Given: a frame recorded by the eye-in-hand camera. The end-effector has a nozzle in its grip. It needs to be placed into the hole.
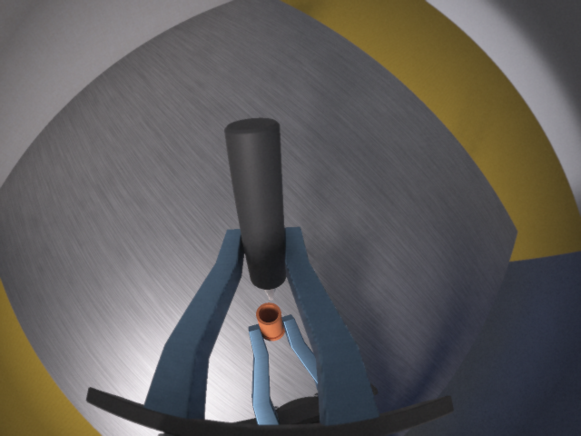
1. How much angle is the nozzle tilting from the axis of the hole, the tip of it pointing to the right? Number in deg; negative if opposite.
-1

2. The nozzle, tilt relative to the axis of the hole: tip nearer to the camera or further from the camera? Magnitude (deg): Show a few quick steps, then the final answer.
If it were straight, the nozzle would be seen about 29° from end-on
It's seen about 34° from end-on
Its tail end leans 34 - 29 = 5° further from the camera, so its tip points nearer to the camera
=> 5 degrees nearer

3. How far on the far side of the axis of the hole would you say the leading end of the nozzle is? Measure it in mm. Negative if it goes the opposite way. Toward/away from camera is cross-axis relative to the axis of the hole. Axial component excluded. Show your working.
Tip at [271, 298], hole at [268, 313]
Gap along the axis ≈ 3.0 mm
Pushed straight in, it lands at [271, 301]
Its miss has a component of 11.5 px further from the camera
Scale that way ≈ 1.55 px/mm
Offset = 11.5 / 1.55 = 7.4 mm
=> 7.4

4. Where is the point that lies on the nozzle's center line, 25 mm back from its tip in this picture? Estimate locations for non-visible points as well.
[267, 270]

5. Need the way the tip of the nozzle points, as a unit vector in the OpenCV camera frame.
[0.03, 0.82, 0.57]

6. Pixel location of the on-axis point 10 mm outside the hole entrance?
[266, 305]

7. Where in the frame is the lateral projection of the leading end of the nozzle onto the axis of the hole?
[268, 311]
